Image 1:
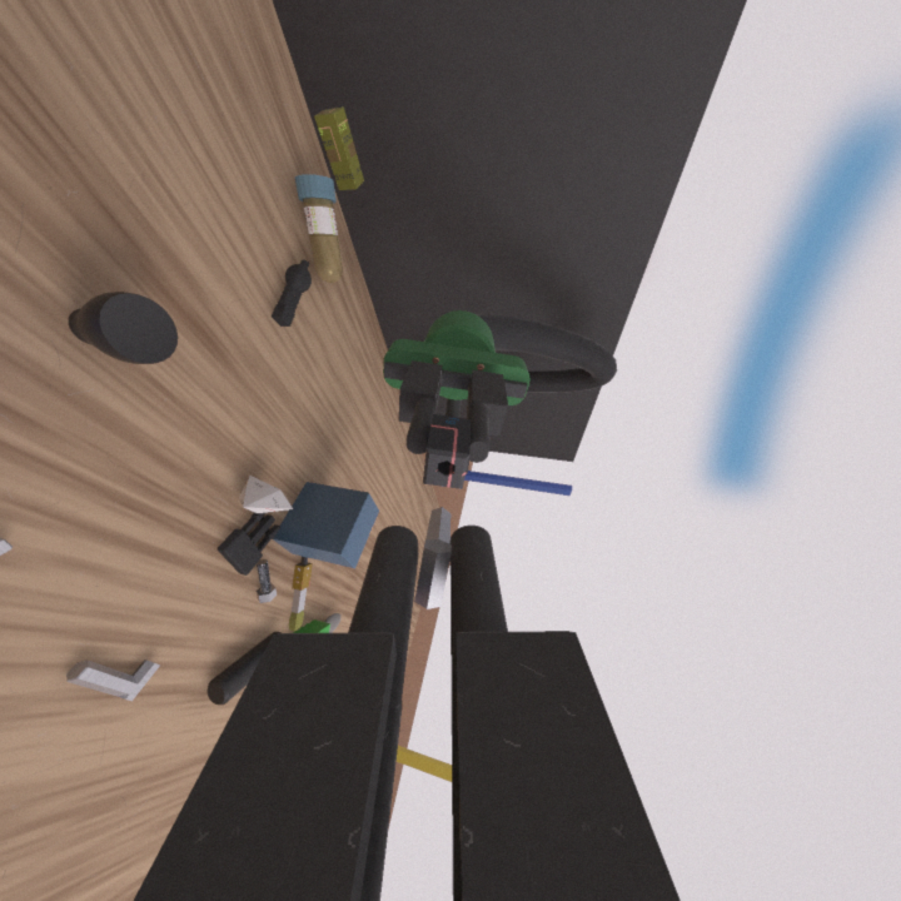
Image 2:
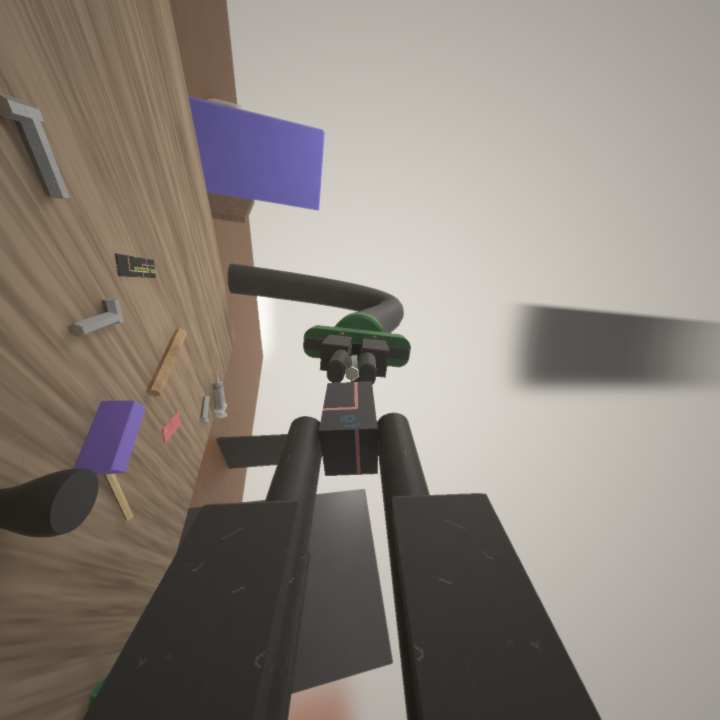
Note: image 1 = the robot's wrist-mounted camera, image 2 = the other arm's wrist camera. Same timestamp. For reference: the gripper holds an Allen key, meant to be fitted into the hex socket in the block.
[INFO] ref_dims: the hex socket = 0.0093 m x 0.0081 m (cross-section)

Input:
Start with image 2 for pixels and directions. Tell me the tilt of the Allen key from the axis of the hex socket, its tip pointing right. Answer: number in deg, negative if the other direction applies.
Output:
-0.7
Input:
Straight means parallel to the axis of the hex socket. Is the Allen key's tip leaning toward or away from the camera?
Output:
It's leaning toward the camera.
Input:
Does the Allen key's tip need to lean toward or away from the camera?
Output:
It needs to lean away from the camera.
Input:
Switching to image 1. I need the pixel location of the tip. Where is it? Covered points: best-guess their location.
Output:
(440, 516)
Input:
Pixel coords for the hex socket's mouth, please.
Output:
(446, 468)
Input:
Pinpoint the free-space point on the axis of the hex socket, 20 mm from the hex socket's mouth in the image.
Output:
(442, 498)
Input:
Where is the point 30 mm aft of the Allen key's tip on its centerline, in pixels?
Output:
(436, 551)
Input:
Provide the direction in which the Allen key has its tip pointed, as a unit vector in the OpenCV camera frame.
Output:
[0.01, -0.14, 0.99]
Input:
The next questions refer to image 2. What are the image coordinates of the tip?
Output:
(352, 373)
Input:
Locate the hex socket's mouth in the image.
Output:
(351, 404)
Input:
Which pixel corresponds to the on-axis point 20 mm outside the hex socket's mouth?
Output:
(352, 382)
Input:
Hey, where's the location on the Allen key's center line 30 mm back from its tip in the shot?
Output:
(352, 373)
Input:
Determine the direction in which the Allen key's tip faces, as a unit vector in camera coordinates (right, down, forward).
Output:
[0.02, -0.04, -1.00]
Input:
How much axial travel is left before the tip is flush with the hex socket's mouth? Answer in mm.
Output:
29.9 mm
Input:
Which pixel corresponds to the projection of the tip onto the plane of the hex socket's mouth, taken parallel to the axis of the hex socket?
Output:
(351, 403)
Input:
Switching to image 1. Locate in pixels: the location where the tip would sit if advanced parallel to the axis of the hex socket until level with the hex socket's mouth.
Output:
(445, 468)
